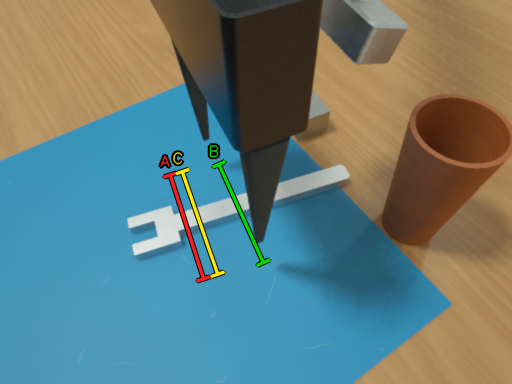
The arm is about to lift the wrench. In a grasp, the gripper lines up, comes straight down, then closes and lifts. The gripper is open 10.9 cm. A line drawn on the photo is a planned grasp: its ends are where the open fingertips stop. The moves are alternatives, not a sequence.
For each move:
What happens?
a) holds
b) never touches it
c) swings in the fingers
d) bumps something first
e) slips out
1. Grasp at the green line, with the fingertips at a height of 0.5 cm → a
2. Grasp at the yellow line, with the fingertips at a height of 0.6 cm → a
